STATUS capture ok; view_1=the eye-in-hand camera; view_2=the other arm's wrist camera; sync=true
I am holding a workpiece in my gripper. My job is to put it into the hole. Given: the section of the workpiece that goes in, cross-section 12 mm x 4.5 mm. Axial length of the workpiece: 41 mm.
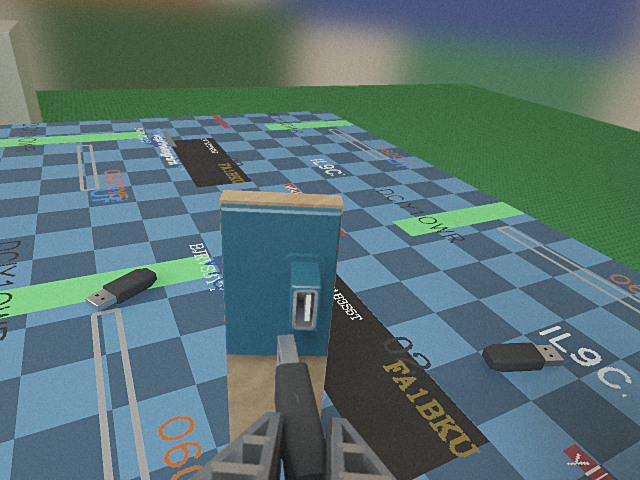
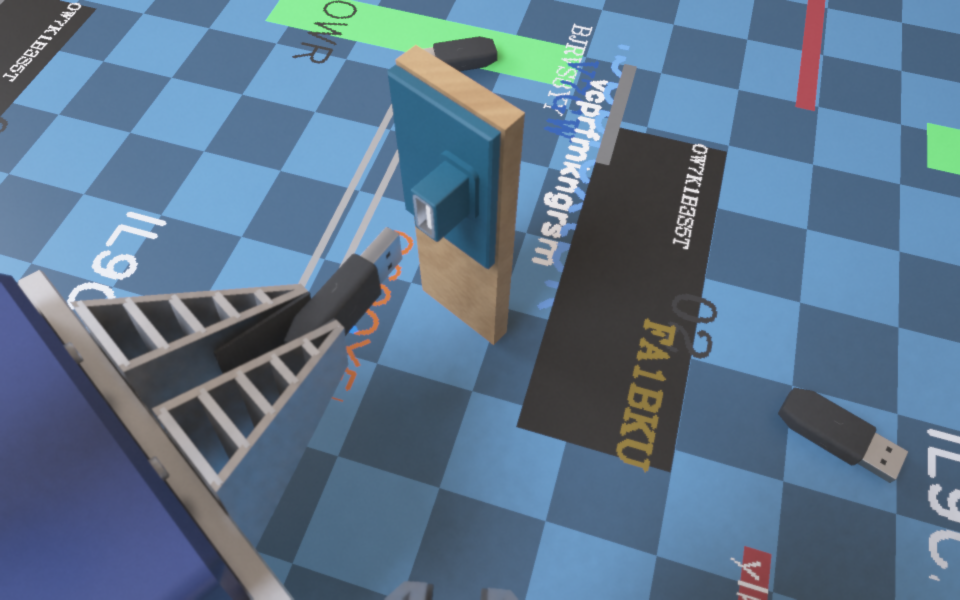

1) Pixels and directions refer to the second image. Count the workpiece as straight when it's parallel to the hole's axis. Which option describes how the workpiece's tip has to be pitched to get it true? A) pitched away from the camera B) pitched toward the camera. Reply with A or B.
B
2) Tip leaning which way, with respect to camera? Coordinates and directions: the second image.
Away from the camera.
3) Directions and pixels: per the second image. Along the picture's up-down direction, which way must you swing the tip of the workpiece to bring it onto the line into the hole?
Downward
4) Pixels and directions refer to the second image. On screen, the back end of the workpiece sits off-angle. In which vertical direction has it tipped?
Down
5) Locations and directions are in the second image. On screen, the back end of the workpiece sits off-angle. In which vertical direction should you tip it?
Up
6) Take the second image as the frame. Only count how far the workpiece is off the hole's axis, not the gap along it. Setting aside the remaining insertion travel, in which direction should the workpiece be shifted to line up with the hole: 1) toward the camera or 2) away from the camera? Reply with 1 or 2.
1
